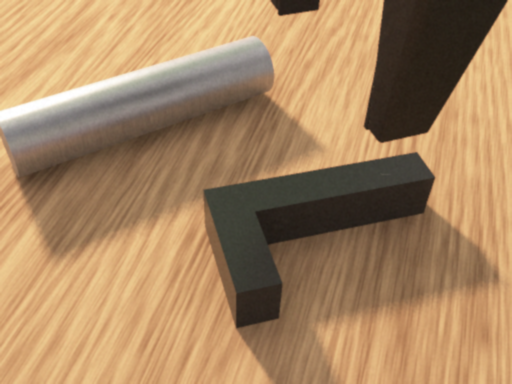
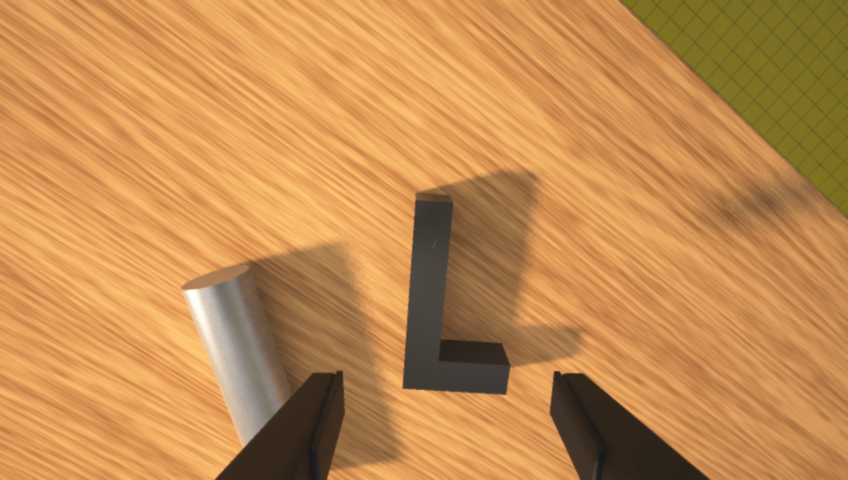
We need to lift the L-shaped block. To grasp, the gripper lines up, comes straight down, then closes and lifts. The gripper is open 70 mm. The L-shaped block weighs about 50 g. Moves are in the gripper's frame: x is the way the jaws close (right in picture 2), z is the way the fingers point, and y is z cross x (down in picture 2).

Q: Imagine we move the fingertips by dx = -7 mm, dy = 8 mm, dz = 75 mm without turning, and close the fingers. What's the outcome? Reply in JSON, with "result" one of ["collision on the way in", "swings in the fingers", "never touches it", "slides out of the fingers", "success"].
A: {"result": "success"}

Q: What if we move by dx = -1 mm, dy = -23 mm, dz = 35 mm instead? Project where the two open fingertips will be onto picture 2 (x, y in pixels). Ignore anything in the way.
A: [354, 288] and [525, 289]

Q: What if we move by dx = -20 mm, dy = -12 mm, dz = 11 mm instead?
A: [291, 342] and [488, 343]

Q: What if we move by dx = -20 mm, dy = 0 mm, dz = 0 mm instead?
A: [285, 391] and [493, 391]

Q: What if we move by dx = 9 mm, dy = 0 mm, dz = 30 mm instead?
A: [379, 346] and [549, 346]
